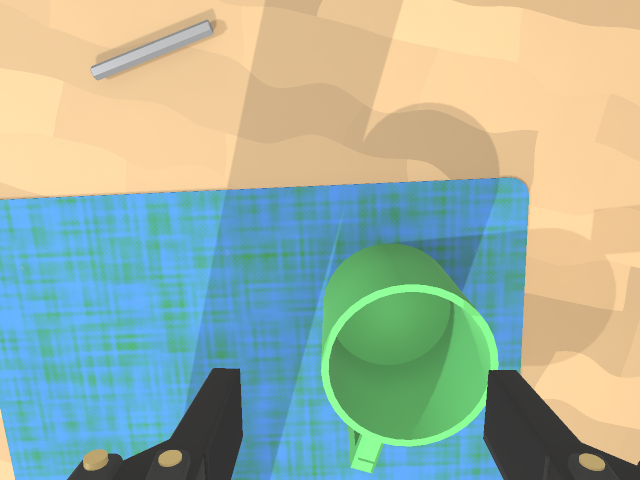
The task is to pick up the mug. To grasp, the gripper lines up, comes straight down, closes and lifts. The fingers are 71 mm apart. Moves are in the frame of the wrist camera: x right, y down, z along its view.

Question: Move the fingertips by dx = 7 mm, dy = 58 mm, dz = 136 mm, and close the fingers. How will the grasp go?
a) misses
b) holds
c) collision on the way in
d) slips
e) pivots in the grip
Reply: b

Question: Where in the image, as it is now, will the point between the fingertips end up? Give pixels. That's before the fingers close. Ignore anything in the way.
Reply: (353, 425)

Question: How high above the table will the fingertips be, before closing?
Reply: 38 mm

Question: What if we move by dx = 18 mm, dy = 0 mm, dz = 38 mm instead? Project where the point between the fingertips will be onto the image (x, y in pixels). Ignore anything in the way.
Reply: (401, 369)

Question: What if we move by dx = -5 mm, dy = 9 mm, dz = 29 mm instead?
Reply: (342, 402)

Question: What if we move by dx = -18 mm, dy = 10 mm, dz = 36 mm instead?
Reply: (304, 399)
